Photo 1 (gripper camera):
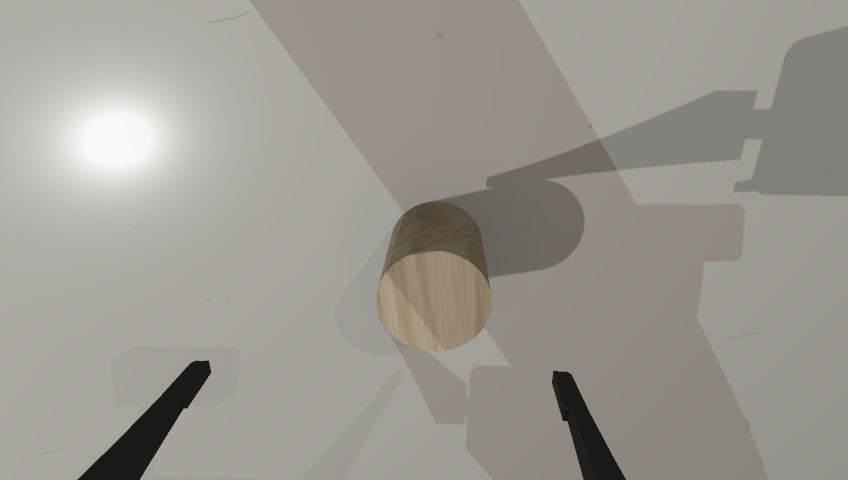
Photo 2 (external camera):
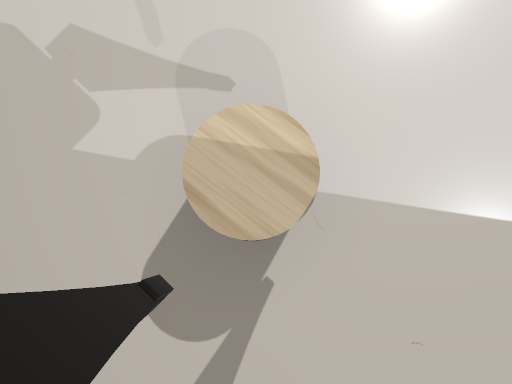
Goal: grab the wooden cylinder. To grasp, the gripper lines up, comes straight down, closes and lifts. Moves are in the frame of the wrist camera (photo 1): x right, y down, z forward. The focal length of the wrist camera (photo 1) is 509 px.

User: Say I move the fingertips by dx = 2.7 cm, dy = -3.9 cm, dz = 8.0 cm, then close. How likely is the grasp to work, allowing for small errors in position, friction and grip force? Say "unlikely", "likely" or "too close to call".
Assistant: too close to call

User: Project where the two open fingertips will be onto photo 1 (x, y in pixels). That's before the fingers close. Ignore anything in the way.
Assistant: (337, 243) and (566, 247)

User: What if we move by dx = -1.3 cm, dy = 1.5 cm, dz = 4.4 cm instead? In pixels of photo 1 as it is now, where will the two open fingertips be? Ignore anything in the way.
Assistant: (224, 376) and (492, 384)

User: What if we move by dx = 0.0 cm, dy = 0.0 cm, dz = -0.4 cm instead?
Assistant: (204, 369) and (555, 380)

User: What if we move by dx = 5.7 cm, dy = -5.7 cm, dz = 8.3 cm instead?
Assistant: (399, 205) and (627, 209)
